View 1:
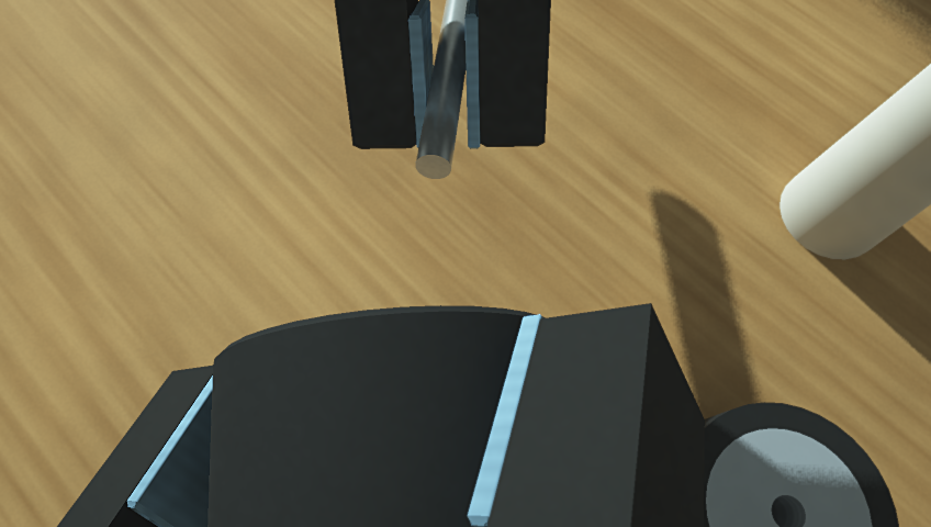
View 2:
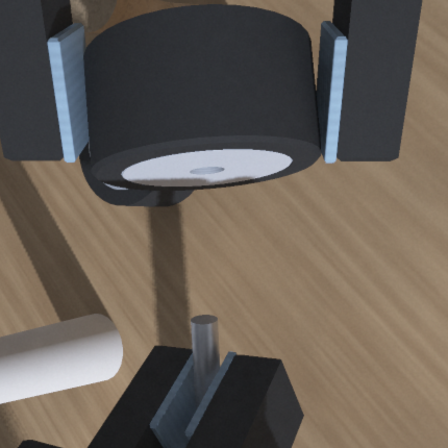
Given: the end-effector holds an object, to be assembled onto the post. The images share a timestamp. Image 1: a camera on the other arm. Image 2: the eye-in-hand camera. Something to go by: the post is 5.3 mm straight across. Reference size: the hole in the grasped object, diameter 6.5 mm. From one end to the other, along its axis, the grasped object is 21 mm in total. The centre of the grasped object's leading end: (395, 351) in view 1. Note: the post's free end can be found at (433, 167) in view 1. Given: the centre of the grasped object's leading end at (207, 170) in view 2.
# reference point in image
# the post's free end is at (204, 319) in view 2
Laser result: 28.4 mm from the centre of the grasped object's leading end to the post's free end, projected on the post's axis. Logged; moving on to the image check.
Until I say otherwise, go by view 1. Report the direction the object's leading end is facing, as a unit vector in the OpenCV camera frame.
[-0.10, -0.94, 0.33]
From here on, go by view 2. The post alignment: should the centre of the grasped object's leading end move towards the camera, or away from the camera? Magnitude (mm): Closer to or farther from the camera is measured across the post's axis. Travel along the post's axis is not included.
0.9 mm towards
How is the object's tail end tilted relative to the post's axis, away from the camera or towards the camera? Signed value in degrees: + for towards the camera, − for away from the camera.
-17
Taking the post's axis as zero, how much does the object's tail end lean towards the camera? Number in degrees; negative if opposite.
-17
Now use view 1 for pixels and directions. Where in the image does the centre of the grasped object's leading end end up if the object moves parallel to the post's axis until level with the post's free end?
(426, 174)
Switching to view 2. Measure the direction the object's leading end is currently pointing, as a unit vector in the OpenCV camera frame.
[0.08, 0.99, -0.06]
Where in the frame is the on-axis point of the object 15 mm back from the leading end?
(200, 90)
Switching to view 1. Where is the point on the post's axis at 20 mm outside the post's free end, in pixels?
(413, 285)
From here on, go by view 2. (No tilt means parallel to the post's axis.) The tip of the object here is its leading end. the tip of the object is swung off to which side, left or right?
right
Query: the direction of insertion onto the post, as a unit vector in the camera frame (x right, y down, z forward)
[0.05, 0.97, 0.24]
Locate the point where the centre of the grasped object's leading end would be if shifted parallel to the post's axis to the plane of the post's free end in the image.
(214, 317)
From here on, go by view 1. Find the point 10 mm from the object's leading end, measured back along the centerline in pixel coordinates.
(401, 435)
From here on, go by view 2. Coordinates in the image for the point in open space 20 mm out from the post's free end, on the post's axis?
(198, 217)
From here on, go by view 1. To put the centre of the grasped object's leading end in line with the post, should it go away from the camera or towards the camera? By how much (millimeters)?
2.0 mm towards
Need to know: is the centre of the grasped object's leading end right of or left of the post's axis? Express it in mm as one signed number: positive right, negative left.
-0.8
